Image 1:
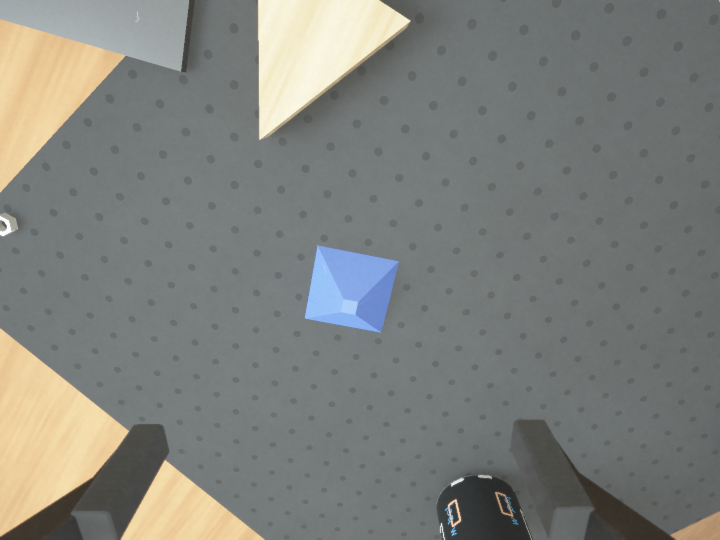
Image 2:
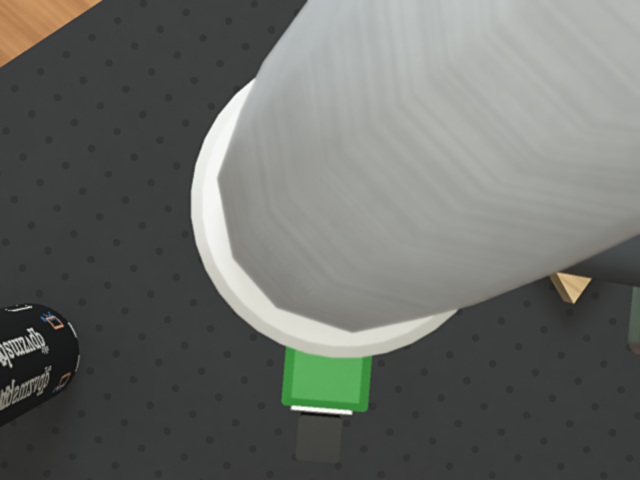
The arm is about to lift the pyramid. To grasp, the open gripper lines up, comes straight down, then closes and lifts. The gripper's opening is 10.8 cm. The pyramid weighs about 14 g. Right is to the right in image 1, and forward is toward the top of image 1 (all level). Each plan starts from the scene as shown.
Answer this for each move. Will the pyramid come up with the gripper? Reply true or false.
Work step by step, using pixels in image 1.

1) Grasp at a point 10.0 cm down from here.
Open fingertips: (246, 302) and (451, 299)
Their height above the table: 1.2 cm
Way in: clear.
The fingers overlap it by 0.9 cm from their tips.
They meet a corner or a slope.
That's too steep for friction to hold.
Answer: false

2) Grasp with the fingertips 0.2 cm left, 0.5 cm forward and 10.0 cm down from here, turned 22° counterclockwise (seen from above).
Open fingertips: (253, 327) and (442, 252)
Their height above the table: 1.2 cm
Way in: clear.
The fingers overlap it by 0.9 cm from their tips.
They meet a corner or a slope.
That's too steep for friction to hold.
Answer: false
